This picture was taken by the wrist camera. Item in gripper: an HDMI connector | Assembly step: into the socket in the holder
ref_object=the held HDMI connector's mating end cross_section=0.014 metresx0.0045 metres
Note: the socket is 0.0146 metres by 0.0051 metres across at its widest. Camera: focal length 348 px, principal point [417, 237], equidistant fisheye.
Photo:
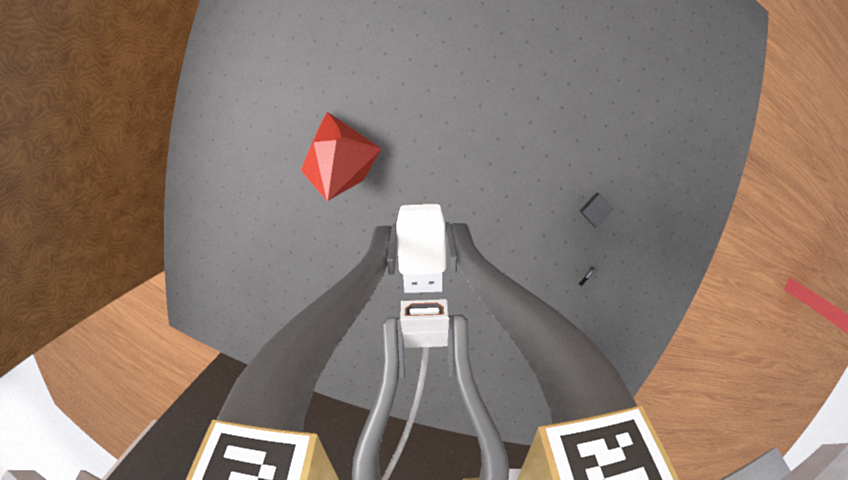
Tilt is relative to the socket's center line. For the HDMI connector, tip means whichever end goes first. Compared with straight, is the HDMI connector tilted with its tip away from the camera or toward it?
It's tilted with its tip toward the camera.
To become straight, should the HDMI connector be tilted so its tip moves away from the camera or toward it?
It should be tilted so its tip moves away from the camera.
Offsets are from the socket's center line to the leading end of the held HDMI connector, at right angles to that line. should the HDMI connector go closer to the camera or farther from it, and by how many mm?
closer to the camera, 2 mm
